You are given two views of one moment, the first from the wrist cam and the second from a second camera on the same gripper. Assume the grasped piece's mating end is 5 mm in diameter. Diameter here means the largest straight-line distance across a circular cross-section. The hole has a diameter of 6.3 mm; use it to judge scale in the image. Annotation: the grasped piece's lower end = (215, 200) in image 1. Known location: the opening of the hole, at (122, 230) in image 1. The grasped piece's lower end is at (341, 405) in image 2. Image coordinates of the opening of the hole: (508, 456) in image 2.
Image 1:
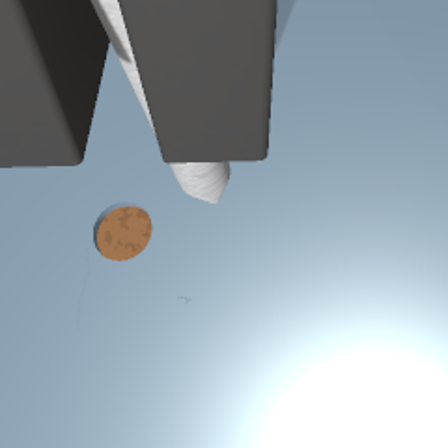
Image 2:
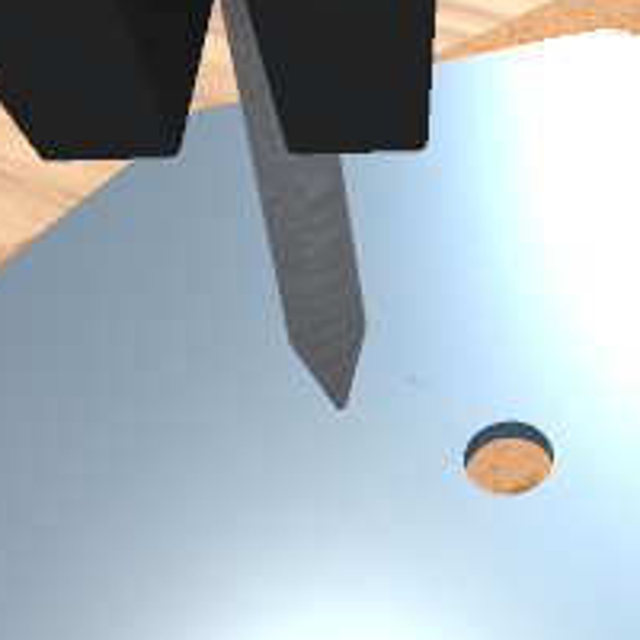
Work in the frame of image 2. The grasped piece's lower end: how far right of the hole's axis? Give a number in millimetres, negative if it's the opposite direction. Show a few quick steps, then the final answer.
Leading end at (341, 405), hole at (508, 456)
Gap along the axis ≈ 6.7 mm
Pushed straight in, it lands at (350, 475)
Its miss has a component of 159.1 px left
Scale that way ≈ 14.5 px/mm
Offset = 159.1 / 14.5 = 11.0 mm
Answer: -11.0
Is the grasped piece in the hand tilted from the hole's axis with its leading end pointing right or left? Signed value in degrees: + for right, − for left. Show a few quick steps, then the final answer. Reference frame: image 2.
Leading end at (341, 405)
10 mm back along its center line: (322, 301)
If it were straight, that would be at (325, 291)
The difference has a component of 2.7 px left
At about 16.17 px/mm, that's 2.7 / 16.17 = 0.2 mm
Its back end leans asin(0.2 / 10) = 1° that way, so its leading end points right
Answer: 1
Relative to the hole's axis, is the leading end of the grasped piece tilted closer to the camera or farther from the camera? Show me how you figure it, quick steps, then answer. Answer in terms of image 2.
If it were straight, the grasped piece would be seen about 44° from end-on
It's seen about 39° from end-on
Its back end leans 44 - 39 = 5° closer to the camera, so its leading end points farther from the camera
Answer: Farther
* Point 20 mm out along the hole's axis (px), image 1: (68, 178)
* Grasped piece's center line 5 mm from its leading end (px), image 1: (208, 182)
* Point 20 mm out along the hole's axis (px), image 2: (495, 233)
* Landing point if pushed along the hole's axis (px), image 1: (224, 216)
